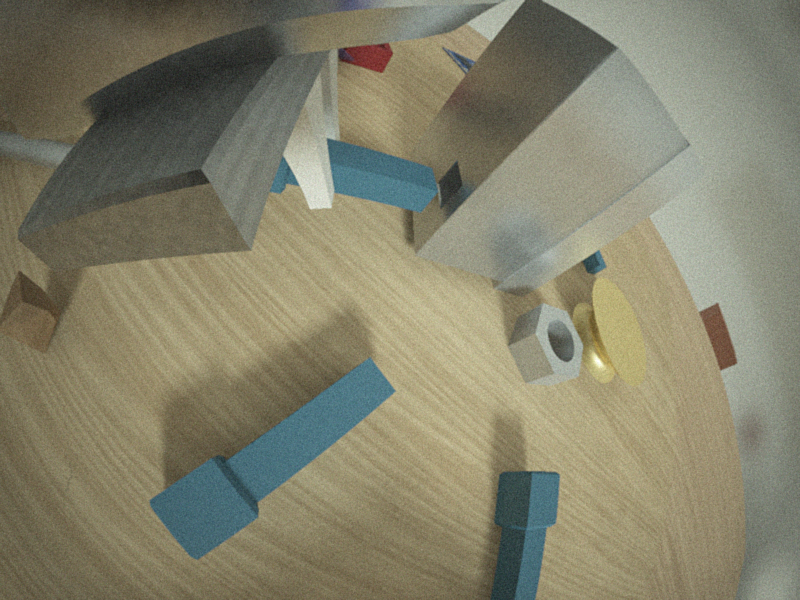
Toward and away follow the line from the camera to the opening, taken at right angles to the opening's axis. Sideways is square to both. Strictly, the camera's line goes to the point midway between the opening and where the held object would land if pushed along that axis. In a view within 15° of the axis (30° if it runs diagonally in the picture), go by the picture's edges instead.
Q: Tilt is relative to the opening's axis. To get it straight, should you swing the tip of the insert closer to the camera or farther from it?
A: closer
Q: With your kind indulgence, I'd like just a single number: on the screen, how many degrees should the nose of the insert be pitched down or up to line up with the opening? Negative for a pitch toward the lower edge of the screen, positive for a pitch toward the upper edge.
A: -4°
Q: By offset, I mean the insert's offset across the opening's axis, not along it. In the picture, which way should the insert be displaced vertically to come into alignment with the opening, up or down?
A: Up
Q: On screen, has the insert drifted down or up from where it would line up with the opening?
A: Down
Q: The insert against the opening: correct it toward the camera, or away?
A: toward the camera
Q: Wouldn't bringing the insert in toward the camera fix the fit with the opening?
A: Yes
